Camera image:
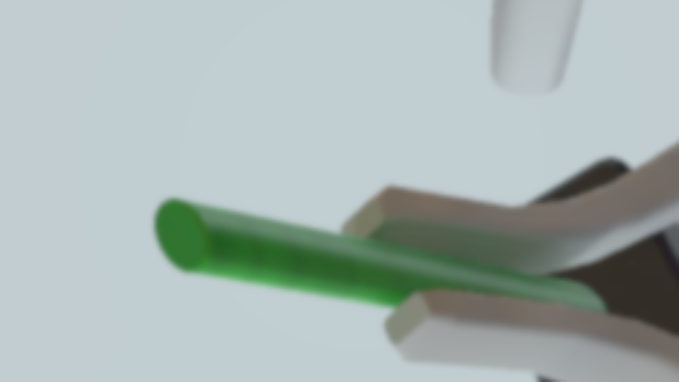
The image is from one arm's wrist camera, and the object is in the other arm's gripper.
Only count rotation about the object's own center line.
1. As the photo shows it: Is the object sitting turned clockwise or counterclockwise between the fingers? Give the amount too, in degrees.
Counterclockwise, 17°
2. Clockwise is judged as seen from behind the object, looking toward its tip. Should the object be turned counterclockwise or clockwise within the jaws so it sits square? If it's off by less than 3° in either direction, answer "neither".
Counterclockwise
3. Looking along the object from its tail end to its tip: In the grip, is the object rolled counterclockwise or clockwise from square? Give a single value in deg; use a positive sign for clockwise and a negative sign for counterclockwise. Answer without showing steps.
17
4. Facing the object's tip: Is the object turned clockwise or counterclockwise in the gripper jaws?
Counterclockwise
